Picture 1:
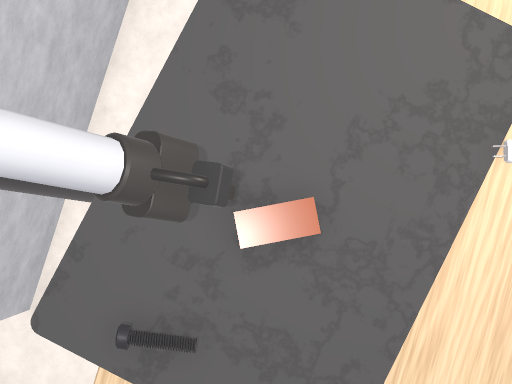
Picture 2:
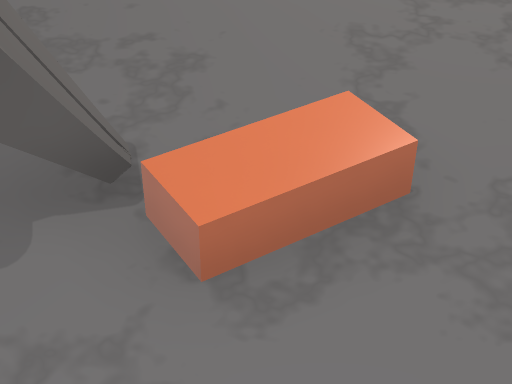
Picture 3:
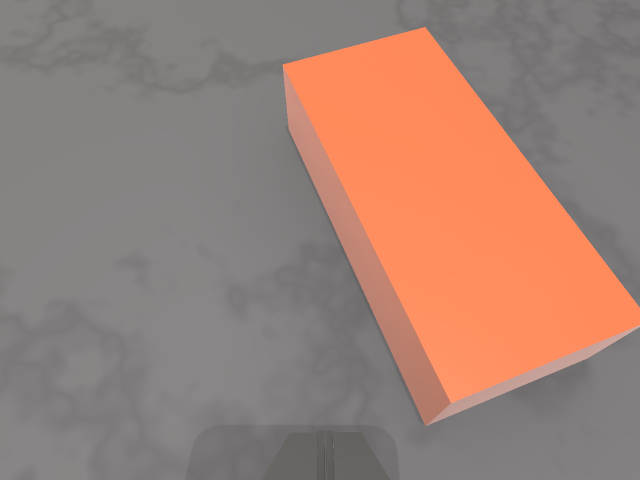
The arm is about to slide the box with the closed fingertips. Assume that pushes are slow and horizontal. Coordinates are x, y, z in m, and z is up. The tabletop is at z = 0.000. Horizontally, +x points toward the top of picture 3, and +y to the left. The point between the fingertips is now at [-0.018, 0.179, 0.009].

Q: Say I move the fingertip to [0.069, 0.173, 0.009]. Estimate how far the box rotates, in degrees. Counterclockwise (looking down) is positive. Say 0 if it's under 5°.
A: -13

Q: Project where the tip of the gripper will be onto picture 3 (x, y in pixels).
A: [344, 139]

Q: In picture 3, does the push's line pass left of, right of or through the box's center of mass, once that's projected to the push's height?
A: Left of it
